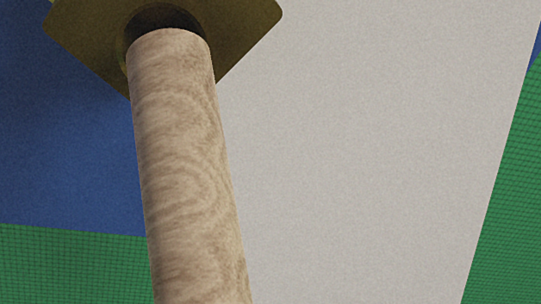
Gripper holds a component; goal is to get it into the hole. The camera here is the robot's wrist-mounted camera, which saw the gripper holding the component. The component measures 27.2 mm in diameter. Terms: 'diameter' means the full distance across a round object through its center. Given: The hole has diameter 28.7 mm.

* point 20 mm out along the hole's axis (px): (163, 74)
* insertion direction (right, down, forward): [-0.11, -0.66, 0.74]
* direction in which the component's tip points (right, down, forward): [-0.16, -0.95, 0.28]

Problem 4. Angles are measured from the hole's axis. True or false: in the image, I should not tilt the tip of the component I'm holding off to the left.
True

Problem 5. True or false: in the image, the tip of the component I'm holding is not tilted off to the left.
False
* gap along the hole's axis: 14.5 mm

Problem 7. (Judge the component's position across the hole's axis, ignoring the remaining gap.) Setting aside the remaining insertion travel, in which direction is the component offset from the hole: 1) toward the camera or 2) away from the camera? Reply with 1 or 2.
1

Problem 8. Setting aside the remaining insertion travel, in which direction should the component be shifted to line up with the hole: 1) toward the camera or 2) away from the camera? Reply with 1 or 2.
2
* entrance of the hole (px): (162, 51)
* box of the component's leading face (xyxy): [130, 28, 204, 78]

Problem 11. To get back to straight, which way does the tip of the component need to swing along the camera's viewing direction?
Away from the camera

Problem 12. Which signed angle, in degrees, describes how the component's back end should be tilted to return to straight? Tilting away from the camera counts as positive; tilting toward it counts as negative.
-32°
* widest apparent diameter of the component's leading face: 75 px
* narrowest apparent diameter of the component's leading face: 49 px
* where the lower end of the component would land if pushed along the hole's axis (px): (167, 39)

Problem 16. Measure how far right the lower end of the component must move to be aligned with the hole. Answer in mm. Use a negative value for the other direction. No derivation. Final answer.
-1.7

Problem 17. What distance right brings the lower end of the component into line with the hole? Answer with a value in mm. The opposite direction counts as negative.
-1.7
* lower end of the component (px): (167, 54)
